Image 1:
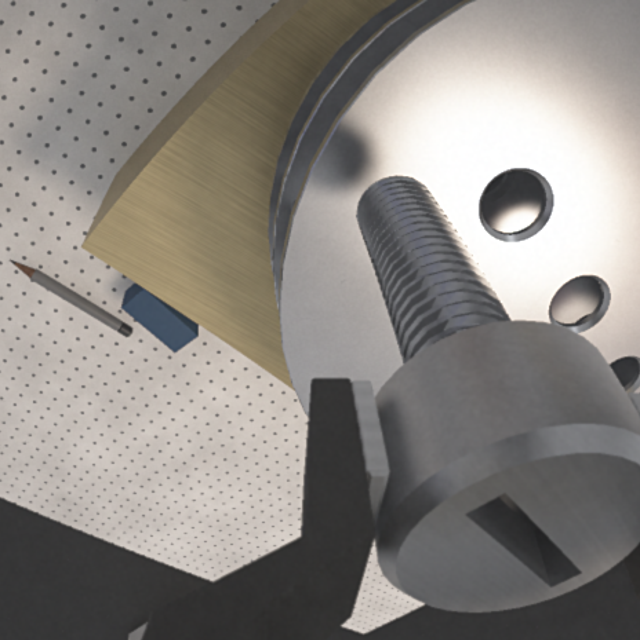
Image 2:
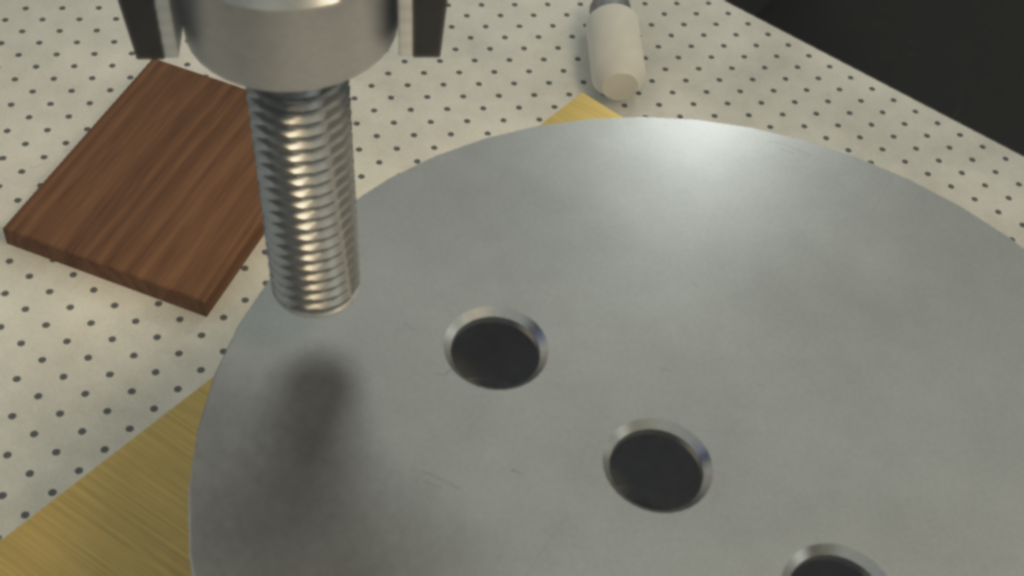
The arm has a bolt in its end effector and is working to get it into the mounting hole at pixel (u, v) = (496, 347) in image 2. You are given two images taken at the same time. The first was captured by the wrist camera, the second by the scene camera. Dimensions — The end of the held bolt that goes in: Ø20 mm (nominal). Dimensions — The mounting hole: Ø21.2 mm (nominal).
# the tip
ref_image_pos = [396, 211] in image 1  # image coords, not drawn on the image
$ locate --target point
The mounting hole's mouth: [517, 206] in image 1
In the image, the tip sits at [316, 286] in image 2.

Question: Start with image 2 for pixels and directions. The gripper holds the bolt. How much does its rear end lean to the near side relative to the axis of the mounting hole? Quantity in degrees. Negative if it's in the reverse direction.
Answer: 0
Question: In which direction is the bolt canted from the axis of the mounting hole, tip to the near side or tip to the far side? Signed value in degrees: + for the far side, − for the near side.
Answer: 0
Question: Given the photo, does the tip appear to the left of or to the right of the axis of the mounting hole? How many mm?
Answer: 42 mm left
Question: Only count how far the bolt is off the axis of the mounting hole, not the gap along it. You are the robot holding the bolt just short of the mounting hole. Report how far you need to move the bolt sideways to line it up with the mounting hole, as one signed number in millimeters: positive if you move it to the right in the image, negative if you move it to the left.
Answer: +42 mm
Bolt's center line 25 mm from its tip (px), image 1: [420, 260]
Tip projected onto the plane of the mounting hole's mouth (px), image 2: [317, 336]
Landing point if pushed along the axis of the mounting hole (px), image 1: [379, 184]
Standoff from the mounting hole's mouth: 18 mm
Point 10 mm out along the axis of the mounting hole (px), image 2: [500, 320]
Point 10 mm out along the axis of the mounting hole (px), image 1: [531, 221]
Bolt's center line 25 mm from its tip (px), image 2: [309, 208]
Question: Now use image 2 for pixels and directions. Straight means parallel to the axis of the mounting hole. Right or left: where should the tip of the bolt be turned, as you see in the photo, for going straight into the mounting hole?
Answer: left
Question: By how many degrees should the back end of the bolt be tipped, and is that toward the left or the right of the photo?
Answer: 3°, toward the right.
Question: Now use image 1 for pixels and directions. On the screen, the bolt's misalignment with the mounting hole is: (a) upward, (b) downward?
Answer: (a) upward
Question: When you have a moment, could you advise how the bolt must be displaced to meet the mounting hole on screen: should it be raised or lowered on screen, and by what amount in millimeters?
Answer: Lowered, 2 mm
